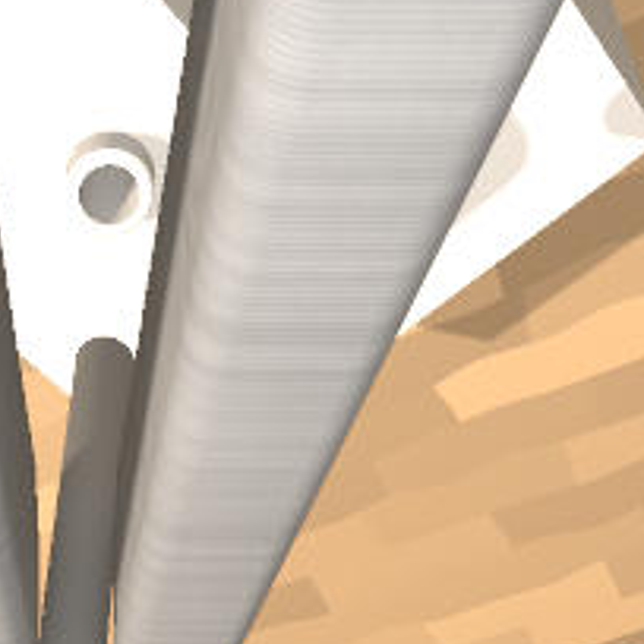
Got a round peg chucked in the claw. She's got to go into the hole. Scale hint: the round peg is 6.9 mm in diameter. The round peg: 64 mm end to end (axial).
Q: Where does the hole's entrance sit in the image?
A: (109, 195)

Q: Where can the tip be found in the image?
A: (104, 362)

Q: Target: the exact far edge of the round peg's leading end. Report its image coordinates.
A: (104, 387)

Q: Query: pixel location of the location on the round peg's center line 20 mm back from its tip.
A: (91, 481)

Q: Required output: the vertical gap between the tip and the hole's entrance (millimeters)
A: 36.9

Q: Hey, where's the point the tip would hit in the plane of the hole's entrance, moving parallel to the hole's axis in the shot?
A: (110, 186)

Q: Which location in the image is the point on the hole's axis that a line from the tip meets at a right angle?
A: (103, 370)

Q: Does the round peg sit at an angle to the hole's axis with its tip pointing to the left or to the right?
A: Right

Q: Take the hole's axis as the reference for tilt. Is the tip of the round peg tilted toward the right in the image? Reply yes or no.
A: yes

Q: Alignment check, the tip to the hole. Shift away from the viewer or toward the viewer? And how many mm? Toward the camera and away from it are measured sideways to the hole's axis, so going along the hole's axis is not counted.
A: 1.2 mm away

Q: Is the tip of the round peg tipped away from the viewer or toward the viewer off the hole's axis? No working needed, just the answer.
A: Toward

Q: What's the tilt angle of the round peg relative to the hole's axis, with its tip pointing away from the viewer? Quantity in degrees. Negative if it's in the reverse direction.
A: -2.1

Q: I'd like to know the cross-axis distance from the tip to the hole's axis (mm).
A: 1.2
